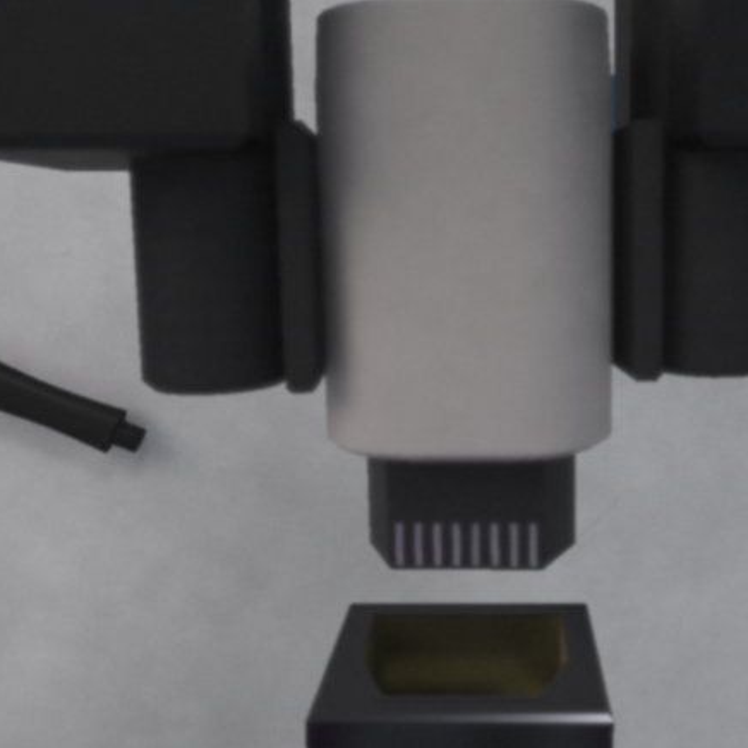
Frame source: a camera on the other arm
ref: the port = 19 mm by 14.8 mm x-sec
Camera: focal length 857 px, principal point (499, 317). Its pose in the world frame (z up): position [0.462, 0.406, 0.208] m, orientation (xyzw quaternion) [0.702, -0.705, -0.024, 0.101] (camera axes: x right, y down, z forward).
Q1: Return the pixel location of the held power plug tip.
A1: (473, 539)

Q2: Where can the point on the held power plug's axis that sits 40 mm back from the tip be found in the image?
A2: (465, 84)

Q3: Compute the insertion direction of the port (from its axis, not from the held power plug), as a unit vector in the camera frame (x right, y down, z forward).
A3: [0.00, 0.99, 0.13]

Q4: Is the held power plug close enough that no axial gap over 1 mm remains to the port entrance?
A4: no

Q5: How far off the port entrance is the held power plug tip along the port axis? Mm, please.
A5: 11.5 mm

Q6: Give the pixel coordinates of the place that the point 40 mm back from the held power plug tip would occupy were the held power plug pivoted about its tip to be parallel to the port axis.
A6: (471, 83)

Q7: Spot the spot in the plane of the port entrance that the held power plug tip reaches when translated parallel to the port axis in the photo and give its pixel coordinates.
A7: (473, 660)

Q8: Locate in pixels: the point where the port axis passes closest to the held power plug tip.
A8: (463, 533)

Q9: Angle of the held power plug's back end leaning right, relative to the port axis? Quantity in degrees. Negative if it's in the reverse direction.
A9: -0.7

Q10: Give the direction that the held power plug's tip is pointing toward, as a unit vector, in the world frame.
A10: [-1.00, -0.01, 0.07]

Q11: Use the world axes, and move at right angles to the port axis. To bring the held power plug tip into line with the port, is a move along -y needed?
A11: no

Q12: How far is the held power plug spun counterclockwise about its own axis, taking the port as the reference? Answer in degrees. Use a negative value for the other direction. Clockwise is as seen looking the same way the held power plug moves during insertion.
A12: -2.8

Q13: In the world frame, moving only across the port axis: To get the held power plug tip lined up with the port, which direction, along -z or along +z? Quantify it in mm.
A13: -z, 1.6 mm

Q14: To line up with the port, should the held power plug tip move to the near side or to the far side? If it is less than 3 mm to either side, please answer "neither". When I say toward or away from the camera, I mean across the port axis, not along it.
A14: neither

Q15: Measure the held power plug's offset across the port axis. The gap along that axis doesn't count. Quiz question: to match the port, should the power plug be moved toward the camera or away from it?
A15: Away from it

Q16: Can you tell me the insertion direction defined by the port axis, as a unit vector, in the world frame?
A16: [-1.00, 0.00, 0.05]

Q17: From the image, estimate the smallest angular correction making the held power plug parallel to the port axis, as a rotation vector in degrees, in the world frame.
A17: [0, -1, -1]

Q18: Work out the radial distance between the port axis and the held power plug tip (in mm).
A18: 1.7 mm
